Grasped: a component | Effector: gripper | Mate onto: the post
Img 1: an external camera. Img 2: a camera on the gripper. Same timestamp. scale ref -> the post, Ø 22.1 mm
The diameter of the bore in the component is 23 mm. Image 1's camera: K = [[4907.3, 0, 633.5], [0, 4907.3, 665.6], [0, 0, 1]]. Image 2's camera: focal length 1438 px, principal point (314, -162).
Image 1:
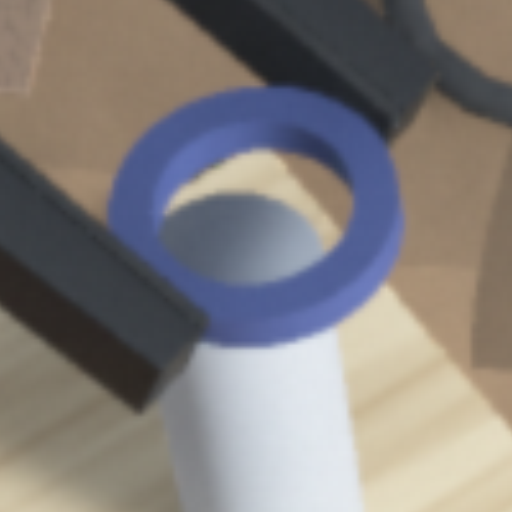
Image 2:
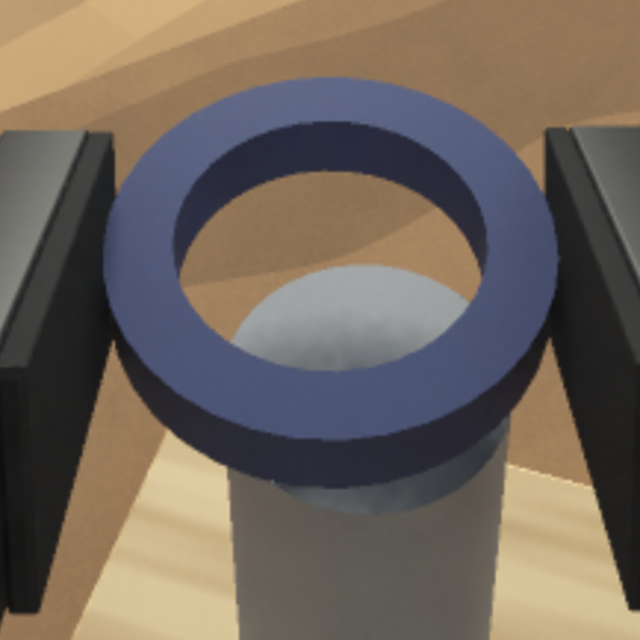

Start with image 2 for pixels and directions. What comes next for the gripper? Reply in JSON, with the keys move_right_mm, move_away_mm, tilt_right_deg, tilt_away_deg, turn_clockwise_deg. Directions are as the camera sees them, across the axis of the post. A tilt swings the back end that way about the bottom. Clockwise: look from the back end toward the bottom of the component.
{"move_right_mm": 2.8, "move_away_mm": -3.0, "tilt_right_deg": 0, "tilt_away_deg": 2, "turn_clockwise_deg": 0}
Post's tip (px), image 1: (229, 269)
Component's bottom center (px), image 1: (259, 231)
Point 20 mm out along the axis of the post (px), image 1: (210, 165)
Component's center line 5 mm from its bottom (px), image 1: (254, 205)
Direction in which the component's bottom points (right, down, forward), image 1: [0.06, 0.52, 0.85]
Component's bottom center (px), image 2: (330, 285)
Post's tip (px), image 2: (366, 379)
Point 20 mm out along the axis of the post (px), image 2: (369, 189)
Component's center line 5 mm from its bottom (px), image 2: (329, 240)
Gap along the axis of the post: 6.8 mm
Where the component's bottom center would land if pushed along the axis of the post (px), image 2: (330, 345)
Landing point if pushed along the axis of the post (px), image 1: (265, 266)
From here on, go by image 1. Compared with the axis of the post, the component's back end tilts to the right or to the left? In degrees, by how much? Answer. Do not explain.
Left, 1°
